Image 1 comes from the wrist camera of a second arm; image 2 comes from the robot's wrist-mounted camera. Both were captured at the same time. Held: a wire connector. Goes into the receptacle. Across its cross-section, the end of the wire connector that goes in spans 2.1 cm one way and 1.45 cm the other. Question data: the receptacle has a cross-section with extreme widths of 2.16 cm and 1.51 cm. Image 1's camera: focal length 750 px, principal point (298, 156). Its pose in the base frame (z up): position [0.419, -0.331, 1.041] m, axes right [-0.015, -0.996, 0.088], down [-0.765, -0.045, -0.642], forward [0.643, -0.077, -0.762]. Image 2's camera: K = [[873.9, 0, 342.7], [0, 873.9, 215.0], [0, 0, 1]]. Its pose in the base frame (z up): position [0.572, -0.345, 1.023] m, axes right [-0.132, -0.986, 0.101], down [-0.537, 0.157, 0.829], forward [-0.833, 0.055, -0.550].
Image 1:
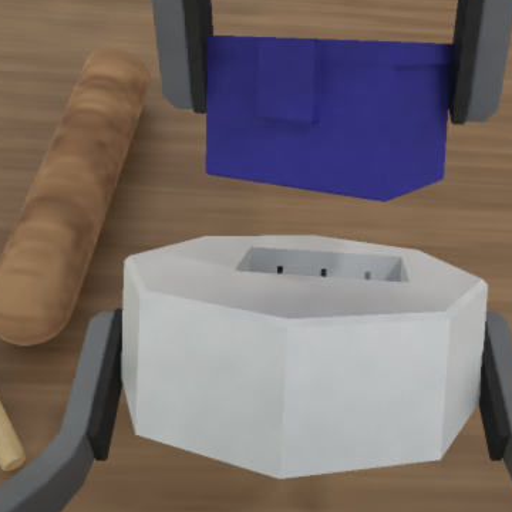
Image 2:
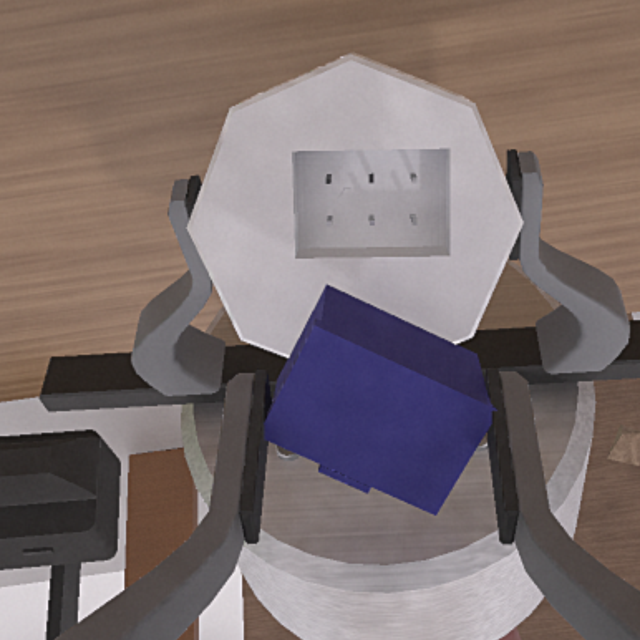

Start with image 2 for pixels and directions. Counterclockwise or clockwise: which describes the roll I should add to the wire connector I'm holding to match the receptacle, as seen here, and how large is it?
Counterclockwise, 27°.
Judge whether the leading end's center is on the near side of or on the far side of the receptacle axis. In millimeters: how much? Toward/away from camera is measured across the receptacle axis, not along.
18.3 mm to the far side
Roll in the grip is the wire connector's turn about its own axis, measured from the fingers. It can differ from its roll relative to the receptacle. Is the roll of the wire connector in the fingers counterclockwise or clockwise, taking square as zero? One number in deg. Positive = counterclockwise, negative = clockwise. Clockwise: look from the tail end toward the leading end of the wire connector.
-27
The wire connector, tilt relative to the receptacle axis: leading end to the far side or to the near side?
Near side
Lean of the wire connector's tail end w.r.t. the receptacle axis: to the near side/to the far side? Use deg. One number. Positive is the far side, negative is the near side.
+4
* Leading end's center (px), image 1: (325, 177)
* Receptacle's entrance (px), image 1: (323, 263)
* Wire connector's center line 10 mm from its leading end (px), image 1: (329, 84)
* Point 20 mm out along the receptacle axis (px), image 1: (331, 112)
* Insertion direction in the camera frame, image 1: [-0.05, 1.00, 0.08]
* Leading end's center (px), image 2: (376, 365)
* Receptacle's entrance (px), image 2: (371, 204)
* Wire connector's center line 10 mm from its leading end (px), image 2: (377, 403)
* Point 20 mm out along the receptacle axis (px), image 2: (373, 237)
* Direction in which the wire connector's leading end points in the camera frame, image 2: [0.03, -0.27, 0.96]
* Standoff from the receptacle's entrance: 13.3 mm
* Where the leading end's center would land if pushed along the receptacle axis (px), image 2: (375, 330)
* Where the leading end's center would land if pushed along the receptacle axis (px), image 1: (319, 300)
